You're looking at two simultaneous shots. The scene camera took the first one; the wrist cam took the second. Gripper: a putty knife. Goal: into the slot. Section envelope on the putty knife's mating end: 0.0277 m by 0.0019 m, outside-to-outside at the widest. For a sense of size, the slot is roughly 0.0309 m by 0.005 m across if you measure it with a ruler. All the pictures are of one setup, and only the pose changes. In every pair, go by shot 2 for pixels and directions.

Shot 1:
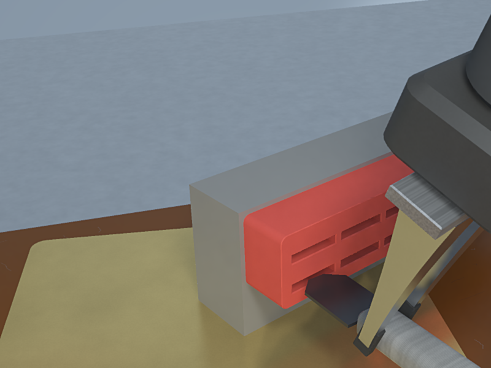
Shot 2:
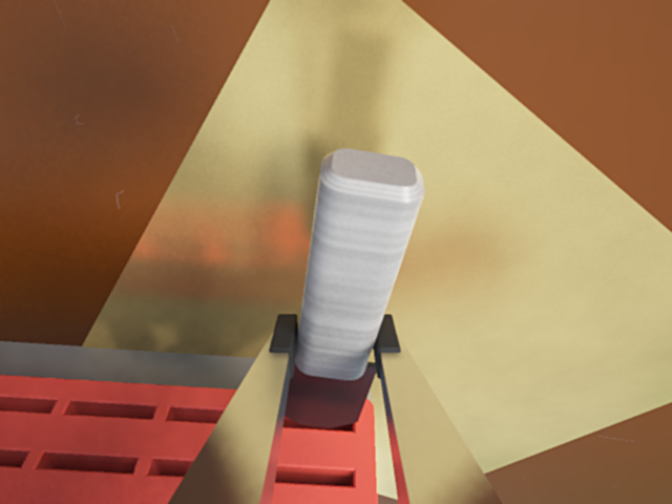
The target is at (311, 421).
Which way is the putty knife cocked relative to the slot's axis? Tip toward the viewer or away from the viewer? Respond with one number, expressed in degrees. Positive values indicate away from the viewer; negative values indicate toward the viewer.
0

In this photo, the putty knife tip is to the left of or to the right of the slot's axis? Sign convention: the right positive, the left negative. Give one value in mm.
1

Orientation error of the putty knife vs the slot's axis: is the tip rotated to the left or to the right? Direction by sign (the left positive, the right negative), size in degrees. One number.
4

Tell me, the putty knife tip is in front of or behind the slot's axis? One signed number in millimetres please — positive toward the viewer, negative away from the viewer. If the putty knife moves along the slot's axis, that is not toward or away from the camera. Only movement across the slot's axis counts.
2

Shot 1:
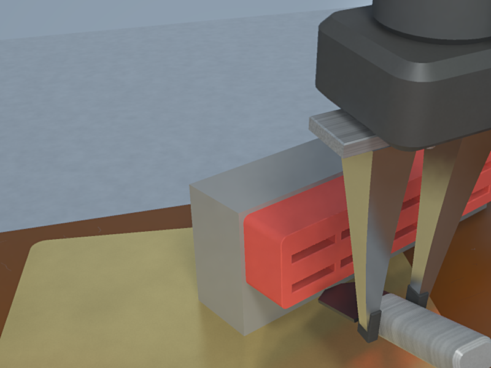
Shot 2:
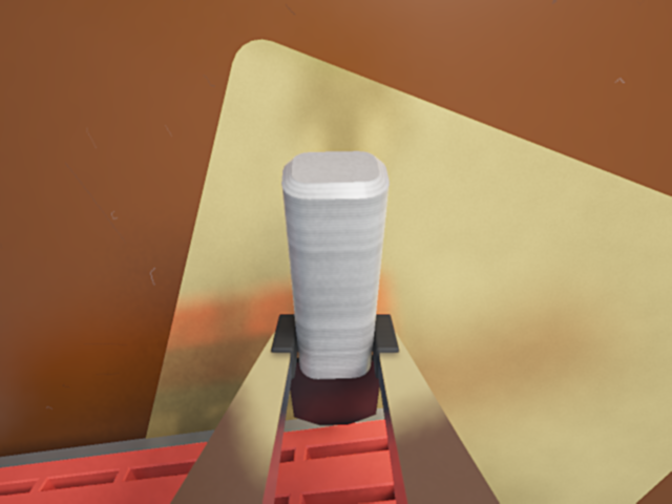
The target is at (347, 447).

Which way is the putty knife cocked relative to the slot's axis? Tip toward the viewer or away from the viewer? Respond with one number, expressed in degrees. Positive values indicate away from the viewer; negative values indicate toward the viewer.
19

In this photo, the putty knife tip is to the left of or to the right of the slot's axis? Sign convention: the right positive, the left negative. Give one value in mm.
-2

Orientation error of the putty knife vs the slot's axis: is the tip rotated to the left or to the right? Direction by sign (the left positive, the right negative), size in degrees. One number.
8

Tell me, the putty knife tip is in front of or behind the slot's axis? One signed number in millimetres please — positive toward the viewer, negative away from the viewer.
-1

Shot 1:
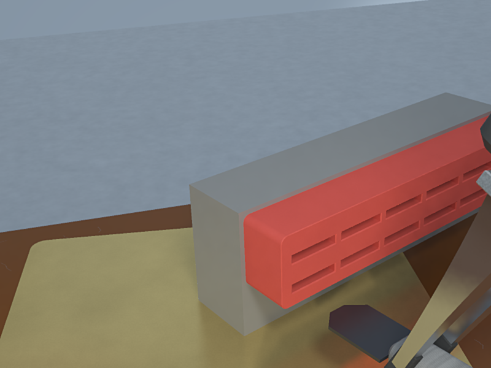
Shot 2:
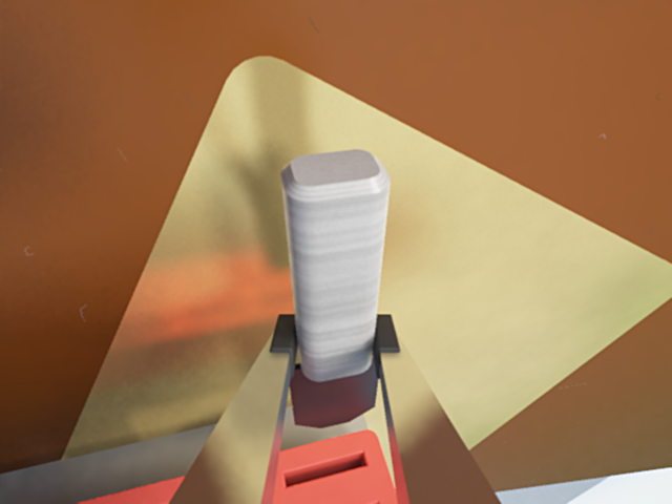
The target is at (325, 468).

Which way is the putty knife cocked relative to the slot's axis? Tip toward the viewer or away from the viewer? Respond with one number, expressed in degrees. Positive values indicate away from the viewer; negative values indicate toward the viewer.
1

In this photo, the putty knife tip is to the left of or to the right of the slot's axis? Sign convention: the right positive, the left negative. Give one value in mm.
4

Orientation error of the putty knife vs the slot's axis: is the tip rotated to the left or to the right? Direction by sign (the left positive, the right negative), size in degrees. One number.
0

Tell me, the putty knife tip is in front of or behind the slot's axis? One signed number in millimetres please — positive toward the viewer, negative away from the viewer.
-6

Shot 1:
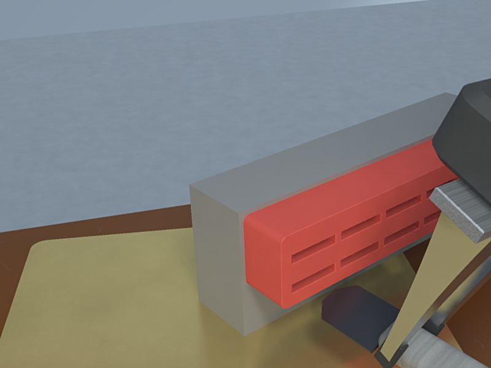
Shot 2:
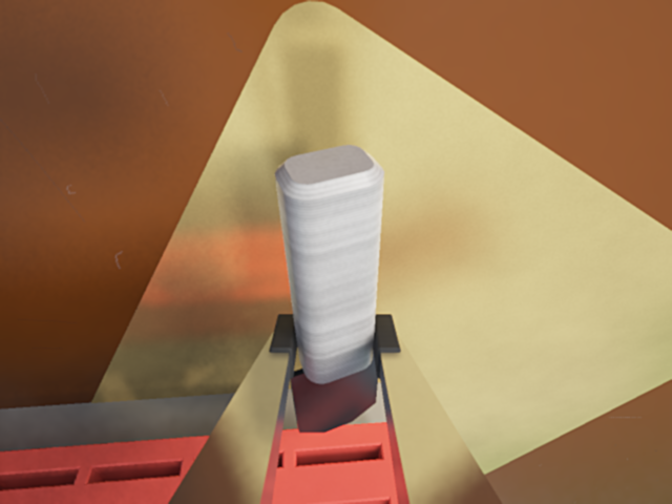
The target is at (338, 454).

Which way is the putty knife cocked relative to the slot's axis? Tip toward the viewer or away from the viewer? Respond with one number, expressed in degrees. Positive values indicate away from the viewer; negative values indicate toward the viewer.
-1

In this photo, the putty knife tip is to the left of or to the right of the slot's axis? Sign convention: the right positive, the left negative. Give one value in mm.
0

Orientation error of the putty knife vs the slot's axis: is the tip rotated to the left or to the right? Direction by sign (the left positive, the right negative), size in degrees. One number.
-1

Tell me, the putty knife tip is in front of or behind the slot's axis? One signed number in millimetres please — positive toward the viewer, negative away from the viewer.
-5

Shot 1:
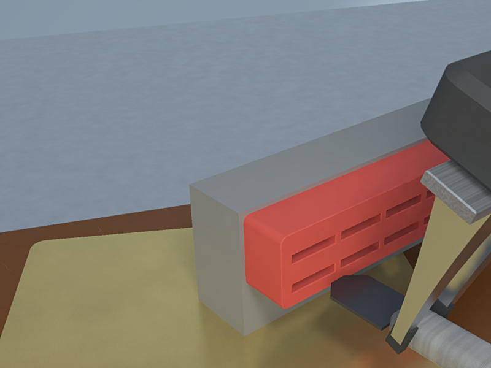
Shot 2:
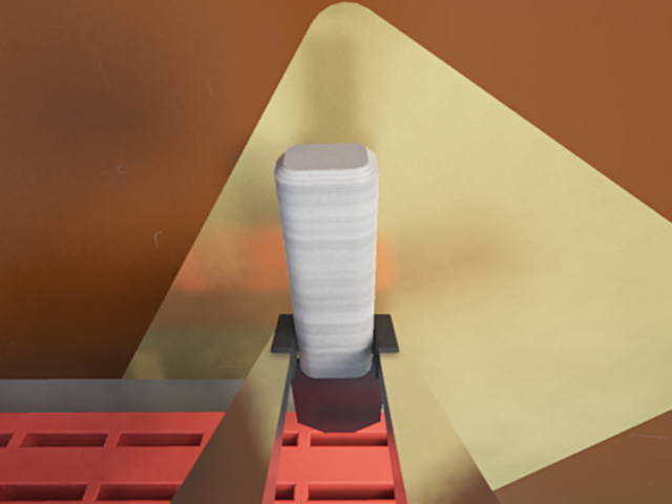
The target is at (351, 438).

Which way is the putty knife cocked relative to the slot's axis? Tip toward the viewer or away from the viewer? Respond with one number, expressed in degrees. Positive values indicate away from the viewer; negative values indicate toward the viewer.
-1

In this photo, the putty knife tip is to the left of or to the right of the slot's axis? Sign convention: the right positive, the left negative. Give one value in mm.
-4

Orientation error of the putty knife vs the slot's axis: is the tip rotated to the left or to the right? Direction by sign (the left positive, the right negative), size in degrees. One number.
-2

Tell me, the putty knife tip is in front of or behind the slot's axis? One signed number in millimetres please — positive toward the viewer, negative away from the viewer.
4

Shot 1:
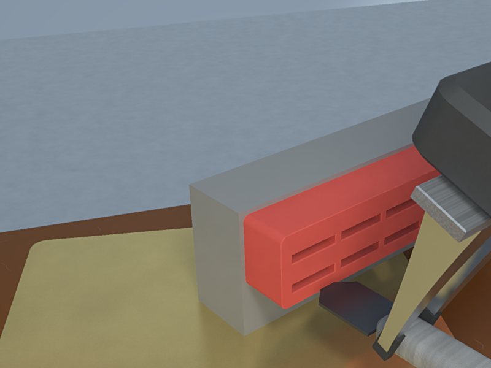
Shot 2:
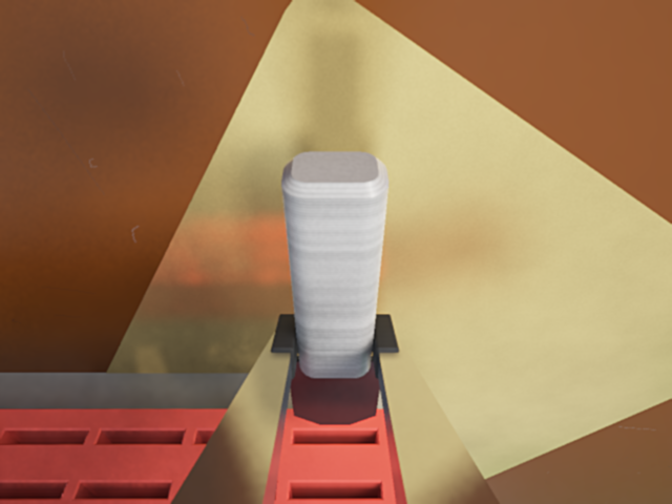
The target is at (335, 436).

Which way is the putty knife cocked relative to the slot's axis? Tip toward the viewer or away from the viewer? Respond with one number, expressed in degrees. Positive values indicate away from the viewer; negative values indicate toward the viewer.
0

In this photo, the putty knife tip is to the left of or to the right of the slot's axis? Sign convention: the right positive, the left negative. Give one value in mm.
0

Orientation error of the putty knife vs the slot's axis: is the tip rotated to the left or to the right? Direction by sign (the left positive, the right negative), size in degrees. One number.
0

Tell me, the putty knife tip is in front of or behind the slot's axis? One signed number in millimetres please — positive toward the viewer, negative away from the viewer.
0
